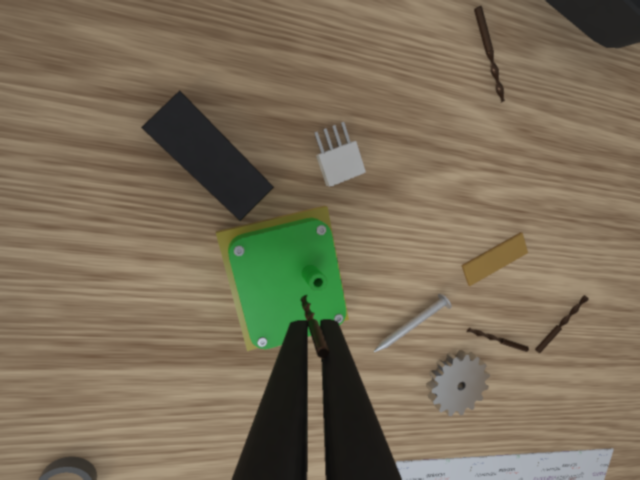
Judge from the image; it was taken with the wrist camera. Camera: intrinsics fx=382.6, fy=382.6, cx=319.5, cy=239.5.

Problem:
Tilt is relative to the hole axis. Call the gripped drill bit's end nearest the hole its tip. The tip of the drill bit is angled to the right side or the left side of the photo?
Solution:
It is angled to the right side.
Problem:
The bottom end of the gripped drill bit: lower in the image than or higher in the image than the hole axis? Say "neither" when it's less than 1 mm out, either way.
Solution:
Lower
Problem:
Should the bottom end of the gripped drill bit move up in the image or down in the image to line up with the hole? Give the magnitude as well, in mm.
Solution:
Up, 6 mm
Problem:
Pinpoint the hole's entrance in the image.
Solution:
[318, 282]
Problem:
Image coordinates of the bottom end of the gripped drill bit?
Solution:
[303, 297]
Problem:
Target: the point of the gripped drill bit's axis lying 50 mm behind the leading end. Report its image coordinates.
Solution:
[321, 349]
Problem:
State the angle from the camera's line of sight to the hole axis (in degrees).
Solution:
23 degrees
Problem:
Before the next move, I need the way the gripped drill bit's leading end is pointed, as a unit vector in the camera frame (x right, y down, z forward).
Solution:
[-0.16, -0.20, 0.97]
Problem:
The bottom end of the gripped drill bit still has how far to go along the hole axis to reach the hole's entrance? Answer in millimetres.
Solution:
2 mm
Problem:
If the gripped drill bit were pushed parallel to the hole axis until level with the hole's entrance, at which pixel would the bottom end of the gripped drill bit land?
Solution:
[303, 296]
